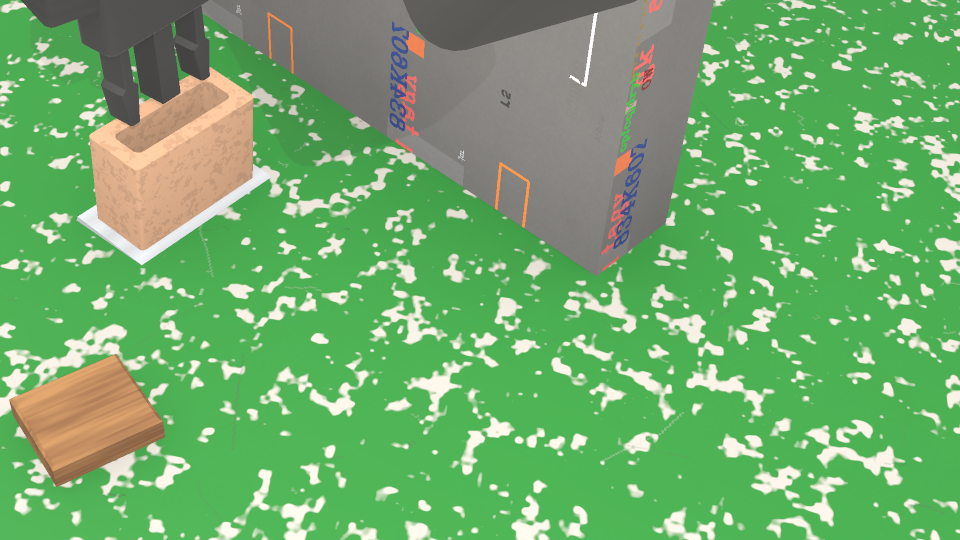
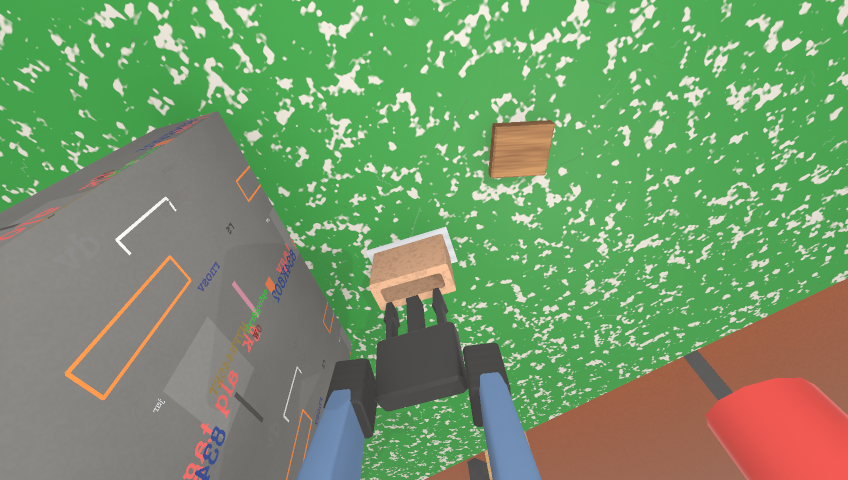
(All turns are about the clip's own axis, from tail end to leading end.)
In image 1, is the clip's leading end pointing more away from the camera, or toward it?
away
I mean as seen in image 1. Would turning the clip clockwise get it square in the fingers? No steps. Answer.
yes
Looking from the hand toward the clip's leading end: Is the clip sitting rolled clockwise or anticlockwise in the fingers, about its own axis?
anticlockwise
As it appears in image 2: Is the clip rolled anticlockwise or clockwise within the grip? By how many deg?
anticlockwise, 11 degrees
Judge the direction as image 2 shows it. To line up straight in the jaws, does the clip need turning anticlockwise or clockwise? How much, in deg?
clockwise, 11 degrees
